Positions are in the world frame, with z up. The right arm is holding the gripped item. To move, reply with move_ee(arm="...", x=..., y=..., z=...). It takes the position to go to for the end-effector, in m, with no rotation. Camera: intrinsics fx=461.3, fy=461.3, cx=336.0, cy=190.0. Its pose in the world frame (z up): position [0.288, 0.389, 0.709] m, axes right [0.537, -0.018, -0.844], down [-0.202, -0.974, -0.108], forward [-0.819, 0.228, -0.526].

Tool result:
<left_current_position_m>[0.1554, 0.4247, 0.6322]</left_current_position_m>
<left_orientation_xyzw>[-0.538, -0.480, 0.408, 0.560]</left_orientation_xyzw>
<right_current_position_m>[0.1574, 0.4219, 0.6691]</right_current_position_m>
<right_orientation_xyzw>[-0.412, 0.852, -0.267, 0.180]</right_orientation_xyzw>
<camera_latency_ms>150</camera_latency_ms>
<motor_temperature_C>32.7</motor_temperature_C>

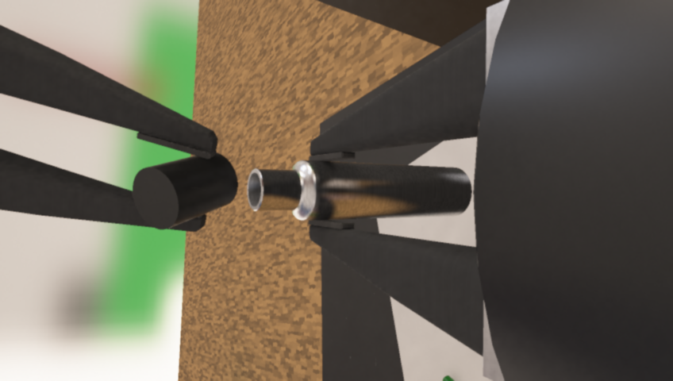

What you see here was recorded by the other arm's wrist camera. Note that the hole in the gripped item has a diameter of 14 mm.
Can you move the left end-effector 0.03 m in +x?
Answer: move_ee(arm="left", x=0.1854, y=0.4247, z=0.6322)
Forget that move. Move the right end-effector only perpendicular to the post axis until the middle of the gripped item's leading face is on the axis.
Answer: move_ee(arm="right", x=0.1628, y=0.4176, z=0.6688)
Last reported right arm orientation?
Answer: [-0.412, 0.852, -0.267, 0.180]
